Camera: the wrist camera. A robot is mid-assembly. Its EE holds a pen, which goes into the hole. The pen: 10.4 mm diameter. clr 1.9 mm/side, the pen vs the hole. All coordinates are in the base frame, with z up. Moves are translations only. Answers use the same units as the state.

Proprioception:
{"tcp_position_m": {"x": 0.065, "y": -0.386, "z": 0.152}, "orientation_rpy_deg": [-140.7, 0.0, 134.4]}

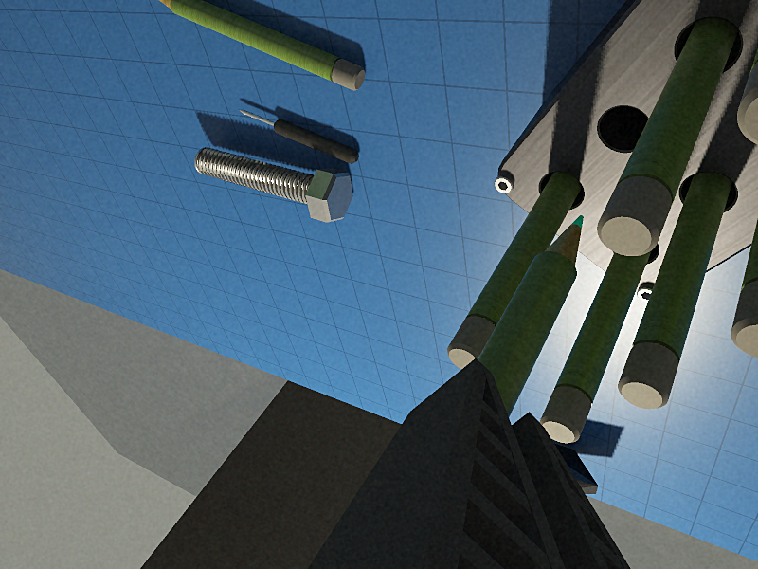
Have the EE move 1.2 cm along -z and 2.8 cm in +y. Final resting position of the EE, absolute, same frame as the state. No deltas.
{"x": 0.065, "y": -0.358, "z": 0.140}
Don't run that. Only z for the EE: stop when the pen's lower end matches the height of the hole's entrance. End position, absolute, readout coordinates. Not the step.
{"x": 0.065, "y": -0.386, "z": 0.110}
